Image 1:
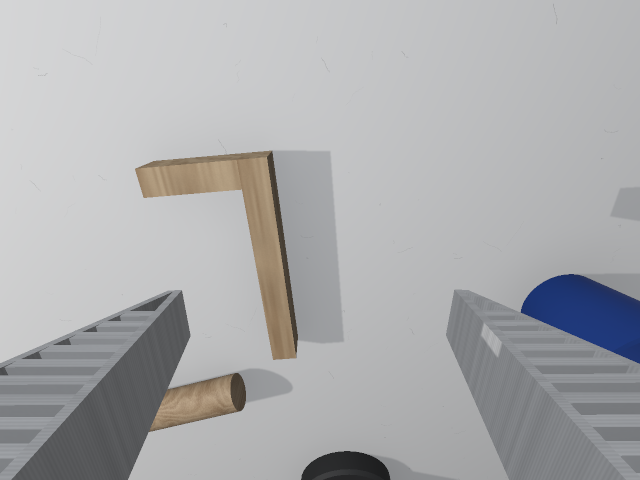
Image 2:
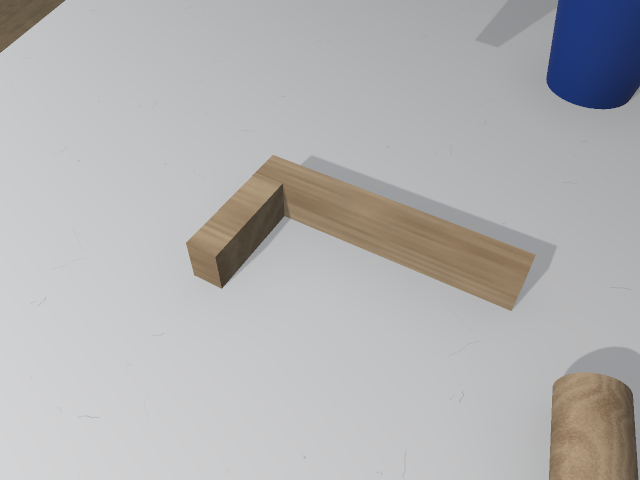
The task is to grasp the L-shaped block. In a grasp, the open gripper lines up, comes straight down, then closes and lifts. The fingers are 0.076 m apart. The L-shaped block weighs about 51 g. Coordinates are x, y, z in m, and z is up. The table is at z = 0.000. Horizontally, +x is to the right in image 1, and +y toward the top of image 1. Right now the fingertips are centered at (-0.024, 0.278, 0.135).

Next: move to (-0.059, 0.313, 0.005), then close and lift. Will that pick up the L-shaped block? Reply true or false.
false
